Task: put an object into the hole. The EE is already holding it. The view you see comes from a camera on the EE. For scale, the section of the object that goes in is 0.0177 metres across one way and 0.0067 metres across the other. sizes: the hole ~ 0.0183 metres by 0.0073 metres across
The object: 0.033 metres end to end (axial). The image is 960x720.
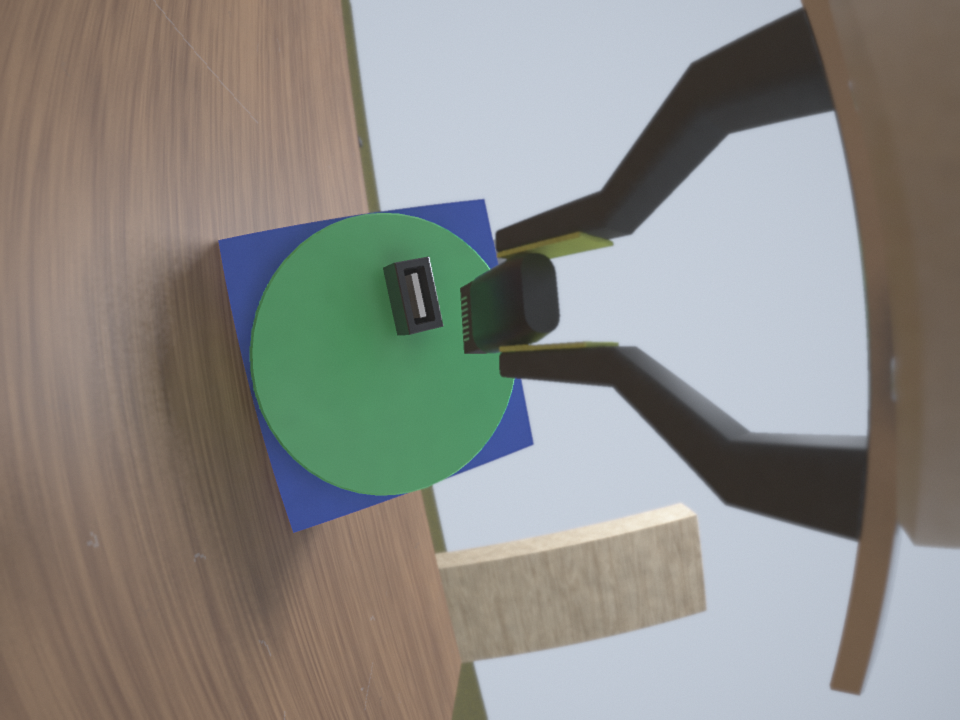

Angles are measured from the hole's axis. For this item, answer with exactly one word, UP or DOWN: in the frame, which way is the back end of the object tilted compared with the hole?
UP
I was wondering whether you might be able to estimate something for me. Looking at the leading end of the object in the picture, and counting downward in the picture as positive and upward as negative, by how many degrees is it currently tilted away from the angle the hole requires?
+8.2°
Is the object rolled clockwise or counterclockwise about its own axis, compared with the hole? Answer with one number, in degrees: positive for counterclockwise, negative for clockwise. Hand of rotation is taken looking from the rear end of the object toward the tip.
-13.3
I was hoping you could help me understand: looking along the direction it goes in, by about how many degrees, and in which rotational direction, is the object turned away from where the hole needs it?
13.3° clockwise
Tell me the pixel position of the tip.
[473, 320]
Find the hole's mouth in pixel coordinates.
[419, 294]
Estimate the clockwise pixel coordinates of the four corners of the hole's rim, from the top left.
[403, 268], [424, 264], [435, 320], [415, 325]
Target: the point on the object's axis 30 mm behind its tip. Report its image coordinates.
[534, 295]
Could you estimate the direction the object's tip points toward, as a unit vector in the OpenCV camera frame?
[-0.44, 0.11, 0.89]
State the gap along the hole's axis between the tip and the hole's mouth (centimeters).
3.24 cm
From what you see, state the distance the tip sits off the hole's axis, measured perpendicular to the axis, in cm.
0.98 cm
